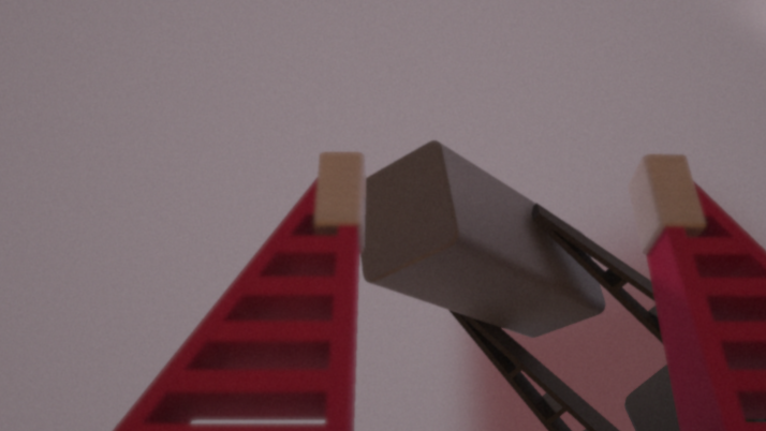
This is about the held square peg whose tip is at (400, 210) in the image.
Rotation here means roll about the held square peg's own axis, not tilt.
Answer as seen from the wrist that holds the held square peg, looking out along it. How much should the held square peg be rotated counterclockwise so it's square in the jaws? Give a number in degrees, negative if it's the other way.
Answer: -20

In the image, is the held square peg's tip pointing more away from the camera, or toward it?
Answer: Toward

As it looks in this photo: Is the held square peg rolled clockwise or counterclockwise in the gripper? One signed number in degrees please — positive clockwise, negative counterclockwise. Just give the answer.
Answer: 20

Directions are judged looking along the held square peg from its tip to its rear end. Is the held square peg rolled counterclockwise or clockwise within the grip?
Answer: Clockwise

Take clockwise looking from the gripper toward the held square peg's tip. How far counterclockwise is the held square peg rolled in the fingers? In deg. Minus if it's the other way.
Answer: 20
